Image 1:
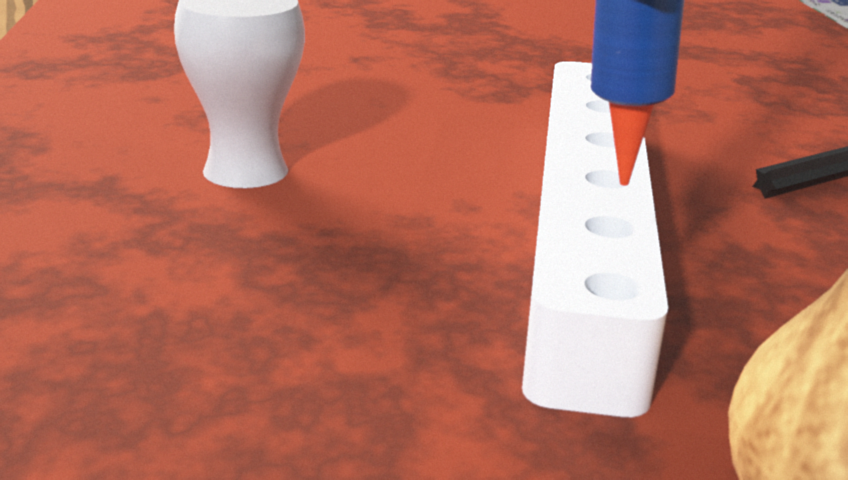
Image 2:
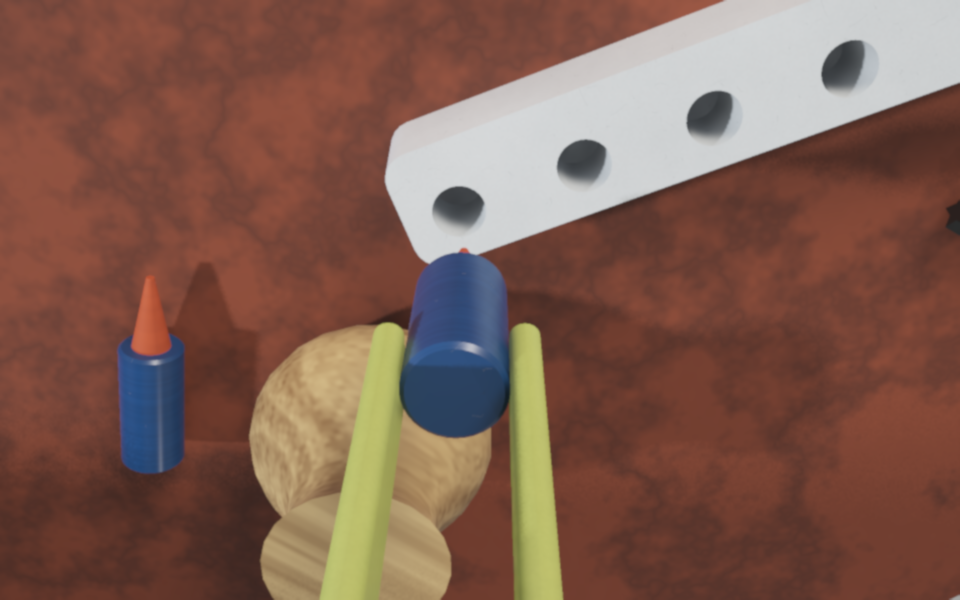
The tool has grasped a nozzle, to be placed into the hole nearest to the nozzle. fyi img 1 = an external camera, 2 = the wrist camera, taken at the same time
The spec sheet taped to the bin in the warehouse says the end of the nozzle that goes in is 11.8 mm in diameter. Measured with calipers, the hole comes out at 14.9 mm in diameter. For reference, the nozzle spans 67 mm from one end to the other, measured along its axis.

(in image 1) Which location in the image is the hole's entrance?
[612, 286]
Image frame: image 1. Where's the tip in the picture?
[624, 184]
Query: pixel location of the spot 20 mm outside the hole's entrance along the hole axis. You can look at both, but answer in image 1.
[622, 217]
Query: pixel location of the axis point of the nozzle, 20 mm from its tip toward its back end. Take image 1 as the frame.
[630, 108]
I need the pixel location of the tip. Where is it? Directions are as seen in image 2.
[464, 251]
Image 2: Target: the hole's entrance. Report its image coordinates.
[459, 211]
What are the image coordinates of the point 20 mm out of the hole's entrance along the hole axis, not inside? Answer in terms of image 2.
[460, 241]
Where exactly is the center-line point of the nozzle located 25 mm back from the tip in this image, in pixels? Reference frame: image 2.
[461, 294]
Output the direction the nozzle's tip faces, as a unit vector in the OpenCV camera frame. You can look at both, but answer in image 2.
[0.01, -0.41, 0.91]
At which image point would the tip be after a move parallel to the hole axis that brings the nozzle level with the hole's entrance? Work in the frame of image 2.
[462, 208]
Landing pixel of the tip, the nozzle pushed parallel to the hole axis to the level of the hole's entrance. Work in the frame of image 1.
[609, 283]
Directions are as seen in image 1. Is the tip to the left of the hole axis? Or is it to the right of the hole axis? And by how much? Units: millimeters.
1 mm left
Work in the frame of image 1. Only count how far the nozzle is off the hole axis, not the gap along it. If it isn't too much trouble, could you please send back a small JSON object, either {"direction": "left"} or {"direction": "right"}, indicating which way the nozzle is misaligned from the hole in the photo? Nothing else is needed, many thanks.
{"direction": "left"}
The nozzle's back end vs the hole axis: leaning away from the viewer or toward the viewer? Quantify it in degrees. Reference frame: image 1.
2 degrees toward
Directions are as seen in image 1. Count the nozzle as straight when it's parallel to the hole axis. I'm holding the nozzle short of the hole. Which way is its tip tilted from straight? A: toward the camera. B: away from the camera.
B
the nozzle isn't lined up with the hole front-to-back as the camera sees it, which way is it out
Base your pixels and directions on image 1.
back, away from the camera
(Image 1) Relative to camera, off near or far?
Far
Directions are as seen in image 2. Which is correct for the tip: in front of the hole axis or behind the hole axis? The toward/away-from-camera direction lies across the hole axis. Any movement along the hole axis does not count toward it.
In front
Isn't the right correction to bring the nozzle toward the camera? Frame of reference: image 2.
No
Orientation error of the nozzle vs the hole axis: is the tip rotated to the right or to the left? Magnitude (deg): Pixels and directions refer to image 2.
2 degrees right
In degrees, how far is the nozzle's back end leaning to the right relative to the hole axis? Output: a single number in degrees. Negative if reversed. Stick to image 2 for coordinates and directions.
-2
